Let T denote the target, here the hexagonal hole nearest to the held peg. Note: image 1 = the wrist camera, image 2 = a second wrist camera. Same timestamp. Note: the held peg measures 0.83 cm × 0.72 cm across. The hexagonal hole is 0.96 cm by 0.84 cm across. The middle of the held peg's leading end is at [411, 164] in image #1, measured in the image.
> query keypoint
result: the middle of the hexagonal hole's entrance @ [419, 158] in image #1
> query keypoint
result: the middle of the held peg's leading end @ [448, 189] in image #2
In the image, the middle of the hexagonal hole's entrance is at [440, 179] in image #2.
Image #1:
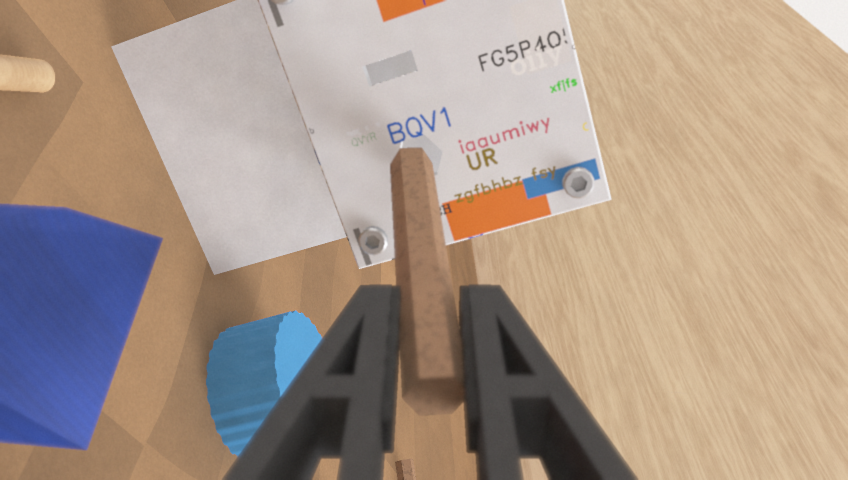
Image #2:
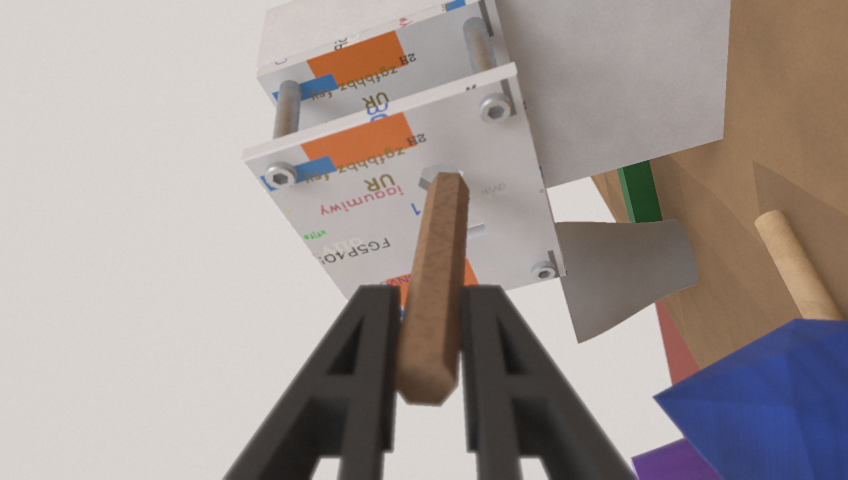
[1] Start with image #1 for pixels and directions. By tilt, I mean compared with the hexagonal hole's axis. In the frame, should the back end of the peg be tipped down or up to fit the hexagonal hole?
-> up

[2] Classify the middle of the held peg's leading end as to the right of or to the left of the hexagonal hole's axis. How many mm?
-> Left, 1.3 mm

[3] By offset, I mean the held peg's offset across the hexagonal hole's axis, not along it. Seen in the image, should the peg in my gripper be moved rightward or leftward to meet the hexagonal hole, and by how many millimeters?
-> Rightward, 1.3 mm
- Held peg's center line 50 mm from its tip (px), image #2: [427, 352]
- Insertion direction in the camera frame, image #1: [0.08, -0.32, 0.94]
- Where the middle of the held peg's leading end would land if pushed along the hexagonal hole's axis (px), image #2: [446, 177]
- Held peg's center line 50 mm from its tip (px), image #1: [432, 360]
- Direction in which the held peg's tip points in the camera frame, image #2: [0.08, -0.49, 0.87]

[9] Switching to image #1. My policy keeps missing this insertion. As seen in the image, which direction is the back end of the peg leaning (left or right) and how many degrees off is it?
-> Right, 9 degrees
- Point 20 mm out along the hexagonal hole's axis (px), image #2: [451, 254]
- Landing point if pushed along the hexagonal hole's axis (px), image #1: [413, 160]
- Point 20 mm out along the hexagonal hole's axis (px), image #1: [407, 181]

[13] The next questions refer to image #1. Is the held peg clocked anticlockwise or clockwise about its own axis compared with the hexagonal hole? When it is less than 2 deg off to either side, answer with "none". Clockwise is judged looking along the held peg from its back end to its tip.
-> Clockwise

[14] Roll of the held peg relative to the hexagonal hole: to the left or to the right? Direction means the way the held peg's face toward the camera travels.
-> Right

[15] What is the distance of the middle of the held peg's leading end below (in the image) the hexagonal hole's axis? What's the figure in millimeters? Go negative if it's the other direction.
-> +0.4

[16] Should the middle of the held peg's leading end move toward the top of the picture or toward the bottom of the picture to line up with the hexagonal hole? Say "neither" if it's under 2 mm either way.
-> neither

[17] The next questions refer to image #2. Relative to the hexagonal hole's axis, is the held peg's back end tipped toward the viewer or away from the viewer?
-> Toward

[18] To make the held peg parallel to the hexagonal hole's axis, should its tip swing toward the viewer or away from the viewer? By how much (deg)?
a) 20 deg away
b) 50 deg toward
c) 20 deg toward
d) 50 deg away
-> c
